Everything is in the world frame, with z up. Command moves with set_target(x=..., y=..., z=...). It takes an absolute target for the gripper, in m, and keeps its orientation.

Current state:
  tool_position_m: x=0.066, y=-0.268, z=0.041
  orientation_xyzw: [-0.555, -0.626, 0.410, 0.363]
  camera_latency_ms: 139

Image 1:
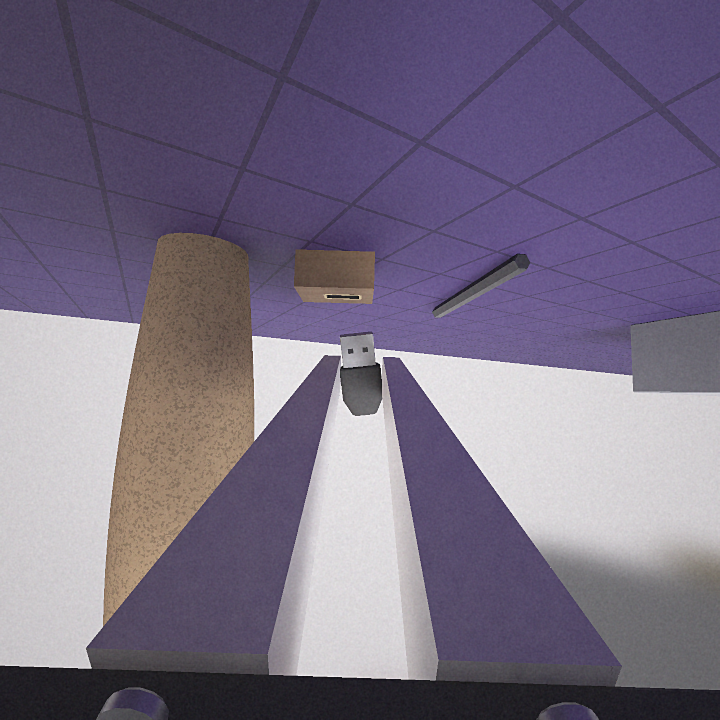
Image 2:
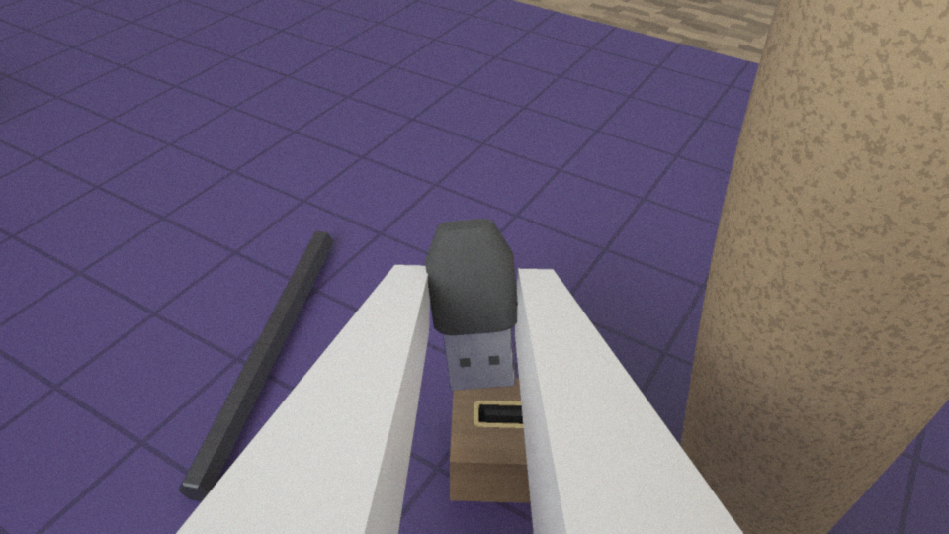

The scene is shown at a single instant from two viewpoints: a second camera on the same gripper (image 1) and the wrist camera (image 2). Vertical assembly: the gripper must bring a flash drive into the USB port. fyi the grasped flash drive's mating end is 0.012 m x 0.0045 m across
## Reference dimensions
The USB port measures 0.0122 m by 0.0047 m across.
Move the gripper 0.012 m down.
set_target(x=0.066, y=-0.268, z=0.029)

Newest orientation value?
[-0.555, -0.626, 0.410, 0.363]
